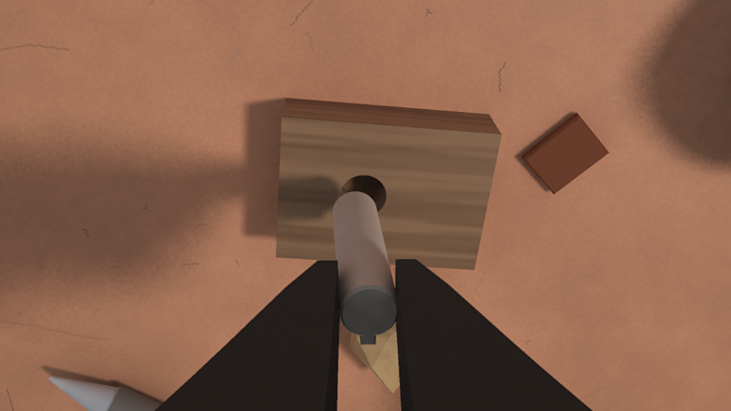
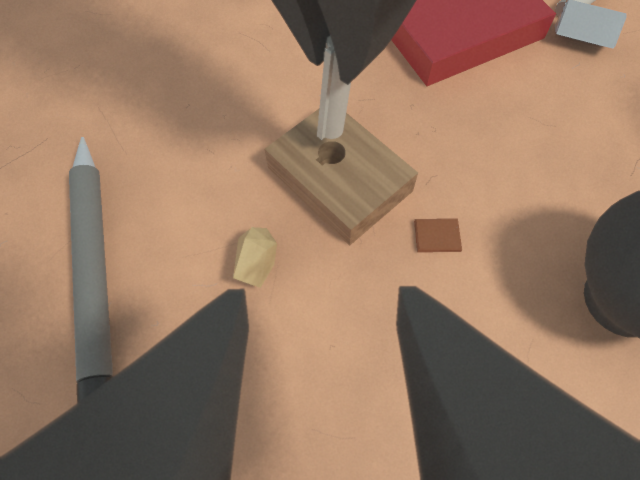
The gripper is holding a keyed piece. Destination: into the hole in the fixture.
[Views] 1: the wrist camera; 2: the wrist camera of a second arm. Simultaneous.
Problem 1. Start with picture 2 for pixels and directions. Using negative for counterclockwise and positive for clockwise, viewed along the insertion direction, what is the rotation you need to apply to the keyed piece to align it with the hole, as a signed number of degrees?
+4°
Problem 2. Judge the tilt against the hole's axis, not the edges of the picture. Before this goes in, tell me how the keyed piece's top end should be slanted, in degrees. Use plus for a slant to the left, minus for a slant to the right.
+5°
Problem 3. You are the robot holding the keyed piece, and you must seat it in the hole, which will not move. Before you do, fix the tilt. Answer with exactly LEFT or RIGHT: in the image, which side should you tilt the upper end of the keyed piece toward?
LEFT
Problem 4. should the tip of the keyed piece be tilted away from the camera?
yes
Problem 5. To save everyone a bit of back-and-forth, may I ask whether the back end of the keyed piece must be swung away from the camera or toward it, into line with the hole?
Toward
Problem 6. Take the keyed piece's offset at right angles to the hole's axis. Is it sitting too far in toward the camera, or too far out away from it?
Too far out away from it
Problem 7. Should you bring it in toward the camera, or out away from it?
In toward the camera
